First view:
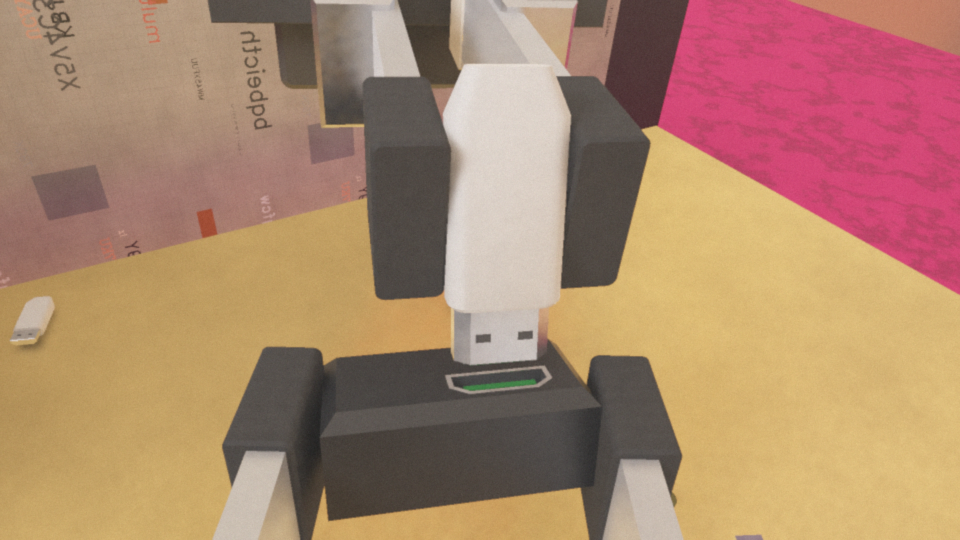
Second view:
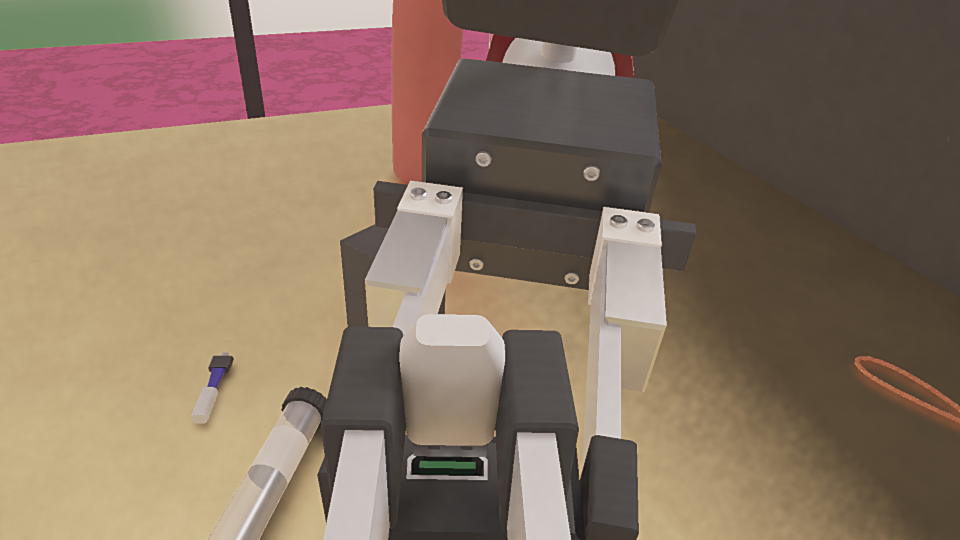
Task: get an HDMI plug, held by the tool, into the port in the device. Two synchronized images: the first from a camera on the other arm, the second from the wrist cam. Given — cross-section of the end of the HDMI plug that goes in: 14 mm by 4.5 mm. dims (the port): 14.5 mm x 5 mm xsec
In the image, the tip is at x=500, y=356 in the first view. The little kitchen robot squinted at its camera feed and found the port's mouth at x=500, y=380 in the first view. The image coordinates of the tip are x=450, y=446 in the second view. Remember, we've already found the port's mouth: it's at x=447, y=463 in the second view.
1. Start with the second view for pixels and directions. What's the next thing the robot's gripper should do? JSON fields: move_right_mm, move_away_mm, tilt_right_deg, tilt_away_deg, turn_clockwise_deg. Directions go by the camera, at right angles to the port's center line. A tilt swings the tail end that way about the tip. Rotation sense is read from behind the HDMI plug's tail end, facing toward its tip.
{"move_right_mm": -0.4, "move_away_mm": -1.7, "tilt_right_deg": 1, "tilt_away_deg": -2, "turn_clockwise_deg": 0}
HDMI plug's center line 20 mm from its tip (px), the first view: x=503, y=226
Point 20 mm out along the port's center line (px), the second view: x=449, y=422
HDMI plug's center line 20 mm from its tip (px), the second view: x=451, y=397
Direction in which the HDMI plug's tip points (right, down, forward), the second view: [-0.04, 0.62, 0.79]
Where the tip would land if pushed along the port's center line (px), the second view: x=449, y=455
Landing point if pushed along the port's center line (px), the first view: x=500, y=385
